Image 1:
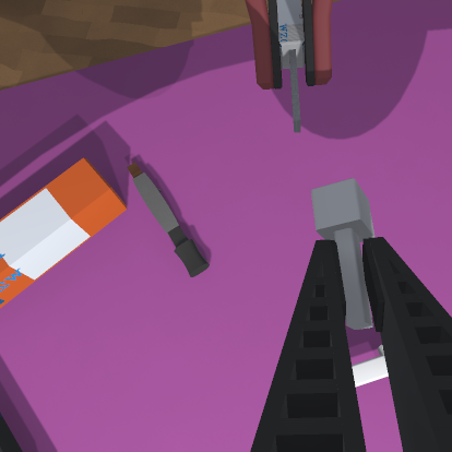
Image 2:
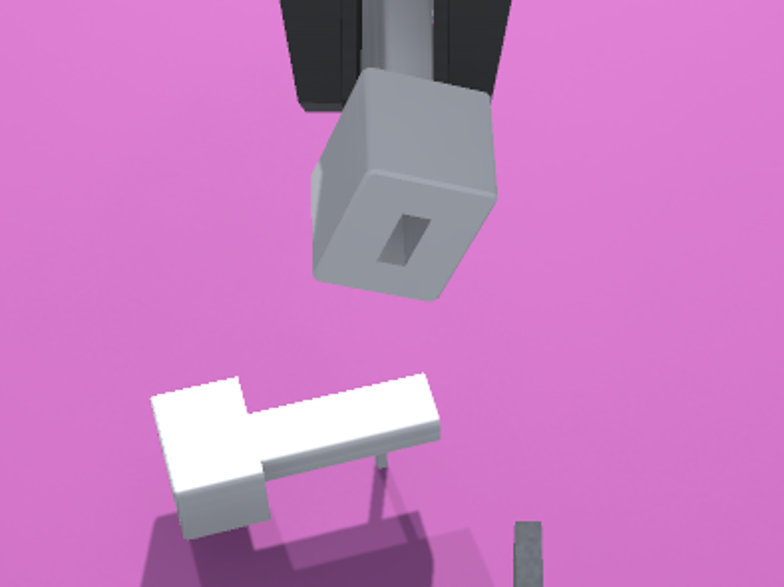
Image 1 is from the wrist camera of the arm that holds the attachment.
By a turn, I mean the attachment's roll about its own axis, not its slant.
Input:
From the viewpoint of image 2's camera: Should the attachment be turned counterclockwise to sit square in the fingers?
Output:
yes

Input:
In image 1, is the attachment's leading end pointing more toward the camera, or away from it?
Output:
away

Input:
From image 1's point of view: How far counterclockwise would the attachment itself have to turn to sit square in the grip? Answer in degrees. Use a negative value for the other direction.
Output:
-20

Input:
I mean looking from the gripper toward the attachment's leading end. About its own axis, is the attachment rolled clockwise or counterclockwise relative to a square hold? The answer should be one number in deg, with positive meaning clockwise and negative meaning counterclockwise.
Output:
-20
